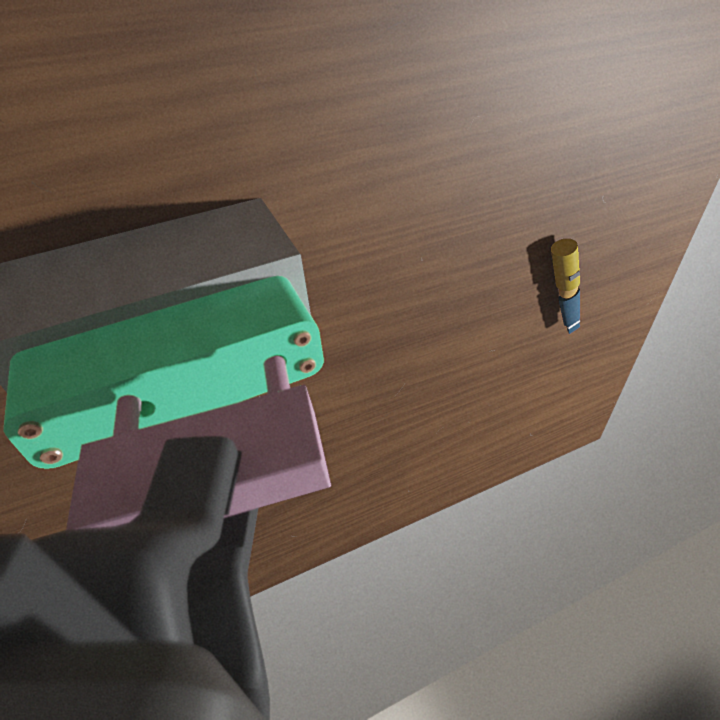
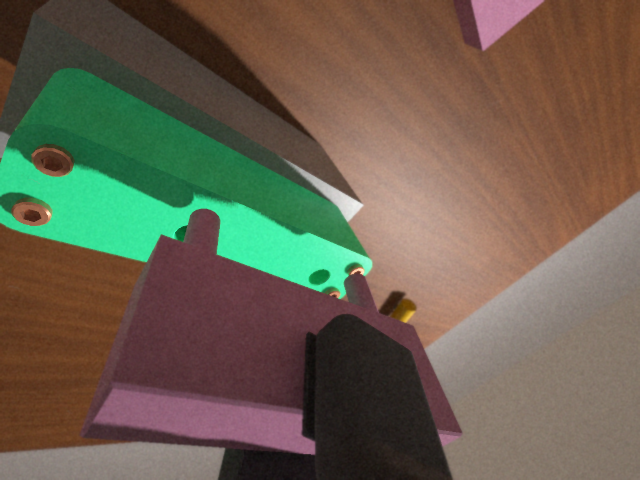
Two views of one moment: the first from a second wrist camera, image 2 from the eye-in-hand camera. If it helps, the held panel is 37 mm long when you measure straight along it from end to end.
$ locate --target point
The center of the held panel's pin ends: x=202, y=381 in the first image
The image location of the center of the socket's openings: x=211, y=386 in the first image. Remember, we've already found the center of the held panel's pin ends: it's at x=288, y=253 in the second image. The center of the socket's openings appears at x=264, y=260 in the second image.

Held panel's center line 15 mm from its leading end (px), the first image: x=203, y=426
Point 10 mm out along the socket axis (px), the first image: x=219, y=410
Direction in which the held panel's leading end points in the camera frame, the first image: [-0.24, -0.69, 0.69]
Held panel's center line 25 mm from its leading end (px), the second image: x=302, y=355
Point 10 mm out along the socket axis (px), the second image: x=273, y=291
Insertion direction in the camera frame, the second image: [-0.33, -0.66, 0.68]
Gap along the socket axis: 6.7 mm
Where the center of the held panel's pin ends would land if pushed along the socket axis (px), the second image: x=281, y=233
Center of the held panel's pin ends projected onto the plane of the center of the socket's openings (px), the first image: x=197, y=365
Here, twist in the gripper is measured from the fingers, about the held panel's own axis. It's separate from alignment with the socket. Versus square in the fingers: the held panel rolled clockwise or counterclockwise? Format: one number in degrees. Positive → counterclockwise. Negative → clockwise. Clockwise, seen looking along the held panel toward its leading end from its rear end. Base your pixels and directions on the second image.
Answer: 4
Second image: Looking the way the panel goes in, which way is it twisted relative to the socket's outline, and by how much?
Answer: Counterclockwise, 4°
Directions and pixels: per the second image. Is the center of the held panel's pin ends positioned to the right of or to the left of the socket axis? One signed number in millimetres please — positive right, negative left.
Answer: 5.9
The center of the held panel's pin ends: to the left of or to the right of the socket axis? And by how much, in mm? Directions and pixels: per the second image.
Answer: Right, 5.9 mm
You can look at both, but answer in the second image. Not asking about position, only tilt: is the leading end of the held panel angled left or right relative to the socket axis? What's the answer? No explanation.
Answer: Right
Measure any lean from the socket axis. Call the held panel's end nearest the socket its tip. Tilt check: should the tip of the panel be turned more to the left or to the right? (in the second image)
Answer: left
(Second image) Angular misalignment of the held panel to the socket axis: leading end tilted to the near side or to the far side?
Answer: Far side
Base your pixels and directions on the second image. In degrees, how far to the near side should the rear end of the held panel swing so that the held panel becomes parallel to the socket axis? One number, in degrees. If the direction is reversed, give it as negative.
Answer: -6
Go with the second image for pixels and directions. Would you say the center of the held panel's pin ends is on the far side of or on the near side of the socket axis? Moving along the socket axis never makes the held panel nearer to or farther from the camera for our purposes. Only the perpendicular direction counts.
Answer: Near side
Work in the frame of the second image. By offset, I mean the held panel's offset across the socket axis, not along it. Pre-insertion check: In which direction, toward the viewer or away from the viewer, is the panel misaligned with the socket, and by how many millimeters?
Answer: Toward the viewer, 7.0 mm
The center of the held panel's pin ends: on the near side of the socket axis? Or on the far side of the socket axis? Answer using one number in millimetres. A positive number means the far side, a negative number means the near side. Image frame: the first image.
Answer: -9.0
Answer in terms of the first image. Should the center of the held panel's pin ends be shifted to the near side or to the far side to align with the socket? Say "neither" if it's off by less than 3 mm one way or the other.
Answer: Far side
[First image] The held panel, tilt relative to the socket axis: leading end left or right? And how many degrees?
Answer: Right, 11 degrees
